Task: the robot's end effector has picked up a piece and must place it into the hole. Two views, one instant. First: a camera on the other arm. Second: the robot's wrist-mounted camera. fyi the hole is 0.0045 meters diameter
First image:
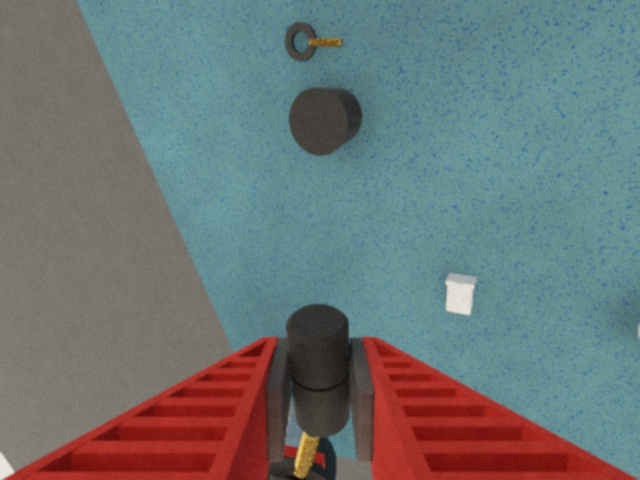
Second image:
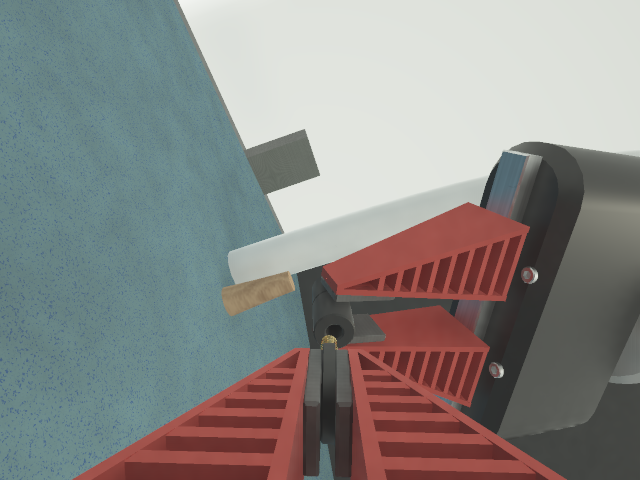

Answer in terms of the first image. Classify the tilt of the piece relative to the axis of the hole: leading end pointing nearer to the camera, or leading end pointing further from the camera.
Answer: Nearer
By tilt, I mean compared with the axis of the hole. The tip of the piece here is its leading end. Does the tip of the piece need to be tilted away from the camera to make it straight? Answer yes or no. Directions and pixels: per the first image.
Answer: yes
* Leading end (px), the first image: (312, 430)
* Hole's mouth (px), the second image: (334, 332)
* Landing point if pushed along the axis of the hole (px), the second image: (327, 323)
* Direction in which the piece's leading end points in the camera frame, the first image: [0.17, -0.83, -0.53]
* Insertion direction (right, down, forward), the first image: [-0.04, -0.89, -0.46]
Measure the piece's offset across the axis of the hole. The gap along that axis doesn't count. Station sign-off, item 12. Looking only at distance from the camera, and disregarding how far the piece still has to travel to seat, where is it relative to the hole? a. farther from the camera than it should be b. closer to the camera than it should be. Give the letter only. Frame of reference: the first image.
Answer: a
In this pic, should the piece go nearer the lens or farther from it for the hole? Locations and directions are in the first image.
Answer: Nearer
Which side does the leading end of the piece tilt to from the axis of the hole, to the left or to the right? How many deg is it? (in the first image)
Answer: Right, 12 deg
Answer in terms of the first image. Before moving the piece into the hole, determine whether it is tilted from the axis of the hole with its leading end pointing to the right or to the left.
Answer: Right
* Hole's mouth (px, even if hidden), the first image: (322, 413)
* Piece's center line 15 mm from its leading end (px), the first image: (302, 466)
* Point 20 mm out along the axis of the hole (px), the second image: (340, 386)
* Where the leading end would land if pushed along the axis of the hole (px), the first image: (310, 404)
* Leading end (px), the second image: (328, 342)
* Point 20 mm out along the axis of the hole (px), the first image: (325, 474)
